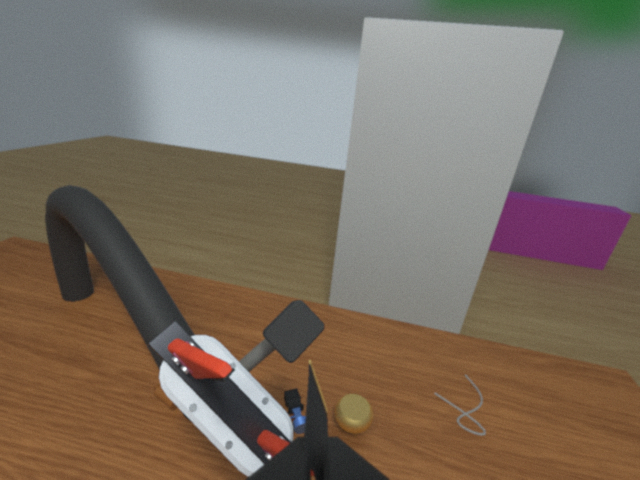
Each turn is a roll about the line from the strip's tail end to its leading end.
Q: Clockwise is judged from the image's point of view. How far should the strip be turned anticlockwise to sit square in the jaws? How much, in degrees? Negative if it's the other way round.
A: -19
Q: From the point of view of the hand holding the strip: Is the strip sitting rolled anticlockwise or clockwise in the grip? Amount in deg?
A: anticlockwise, 19°
